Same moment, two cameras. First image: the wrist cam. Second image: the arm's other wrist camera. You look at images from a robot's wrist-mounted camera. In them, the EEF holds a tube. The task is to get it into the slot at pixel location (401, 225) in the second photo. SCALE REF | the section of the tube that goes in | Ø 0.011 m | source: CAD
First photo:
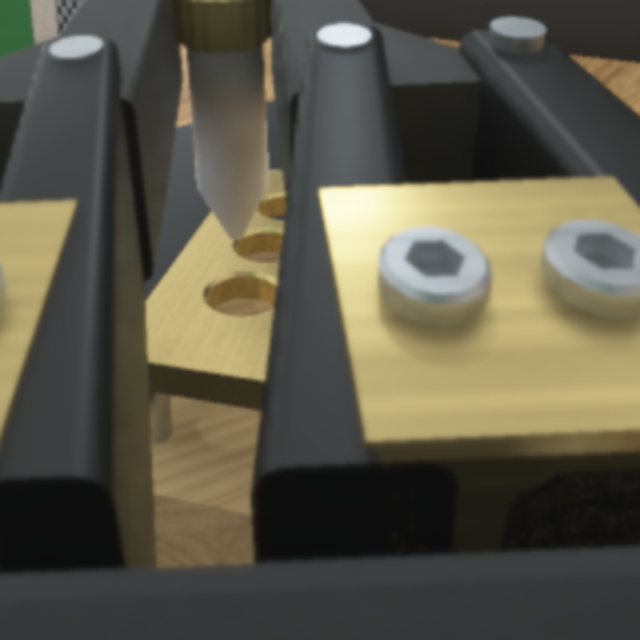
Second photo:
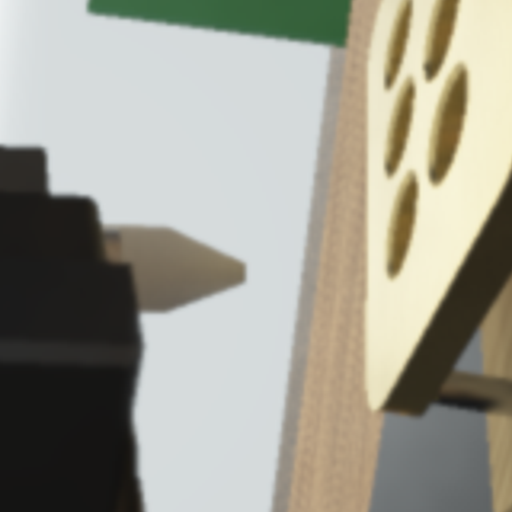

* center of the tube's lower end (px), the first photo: (235, 233)
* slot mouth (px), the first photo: (243, 292)
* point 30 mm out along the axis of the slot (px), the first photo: (236, 140)
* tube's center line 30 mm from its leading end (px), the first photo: (225, 63)
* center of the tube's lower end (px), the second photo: (244, 273)
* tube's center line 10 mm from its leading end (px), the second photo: (163, 270)
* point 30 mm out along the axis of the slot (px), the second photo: (175, 191)
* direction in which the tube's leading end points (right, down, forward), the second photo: [1.00, 0.04, 0.03]
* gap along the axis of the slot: 20.4 mm
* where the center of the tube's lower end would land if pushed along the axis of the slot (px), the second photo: (413, 300)
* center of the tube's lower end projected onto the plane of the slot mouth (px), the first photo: (240, 347)
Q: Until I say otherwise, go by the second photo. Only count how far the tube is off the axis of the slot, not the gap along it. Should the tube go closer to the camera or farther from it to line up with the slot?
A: Farther
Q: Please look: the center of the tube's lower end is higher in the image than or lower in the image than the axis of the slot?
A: lower
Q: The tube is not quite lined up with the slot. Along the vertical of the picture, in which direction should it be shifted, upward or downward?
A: Upward
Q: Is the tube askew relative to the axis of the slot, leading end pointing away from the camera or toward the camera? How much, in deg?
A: away, 9.2 deg
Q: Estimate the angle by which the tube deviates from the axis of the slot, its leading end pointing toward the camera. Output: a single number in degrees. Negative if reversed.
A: -9.2
